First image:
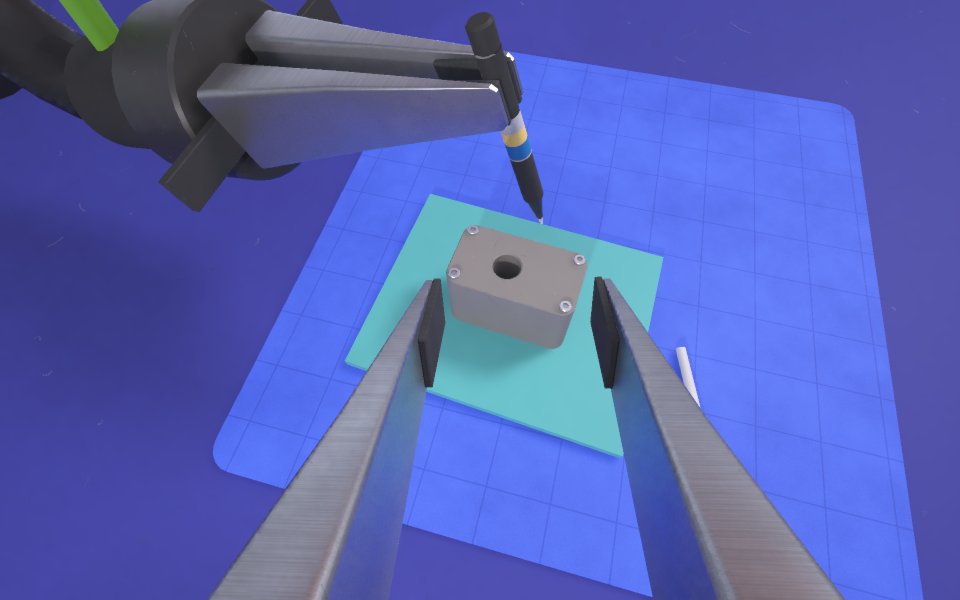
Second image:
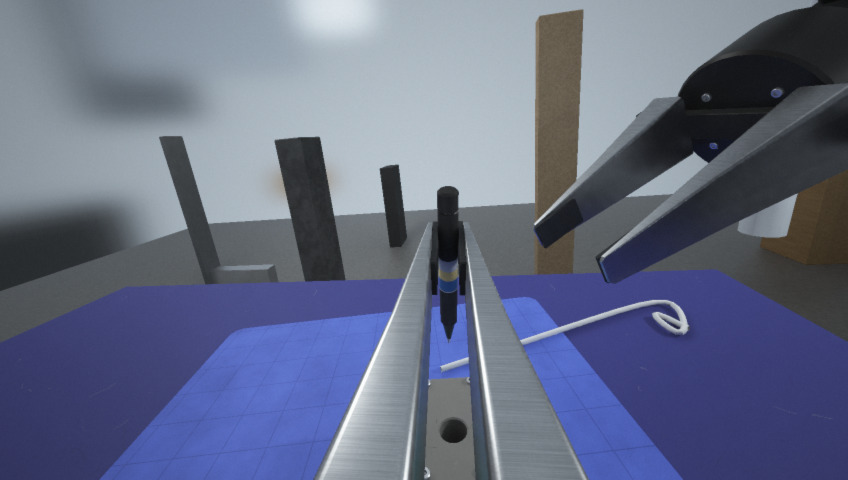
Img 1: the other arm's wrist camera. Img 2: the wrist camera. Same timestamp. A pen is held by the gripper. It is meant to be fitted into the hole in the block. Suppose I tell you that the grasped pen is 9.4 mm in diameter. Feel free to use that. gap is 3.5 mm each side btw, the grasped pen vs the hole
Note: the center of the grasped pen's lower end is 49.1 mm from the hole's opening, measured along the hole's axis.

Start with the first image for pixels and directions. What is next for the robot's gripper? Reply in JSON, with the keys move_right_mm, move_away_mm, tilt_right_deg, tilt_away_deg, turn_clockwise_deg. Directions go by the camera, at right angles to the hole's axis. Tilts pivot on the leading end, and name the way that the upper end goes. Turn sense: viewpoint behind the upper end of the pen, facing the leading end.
{"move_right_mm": -15.4, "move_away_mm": 4.8, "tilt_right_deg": 17, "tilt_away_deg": 0, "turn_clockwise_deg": 0}
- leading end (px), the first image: (542, 223)
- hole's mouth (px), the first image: (506, 266)
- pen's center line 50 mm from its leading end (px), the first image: (517, 144)
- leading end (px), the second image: (448, 342)
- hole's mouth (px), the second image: (453, 429)
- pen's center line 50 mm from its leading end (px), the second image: (448, 279)
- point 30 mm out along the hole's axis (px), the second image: (449, 388)
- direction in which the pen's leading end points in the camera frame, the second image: [0.05, 0.83, 0.56]
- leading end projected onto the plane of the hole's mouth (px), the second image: (454, 408)
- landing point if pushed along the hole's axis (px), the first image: (532, 276)
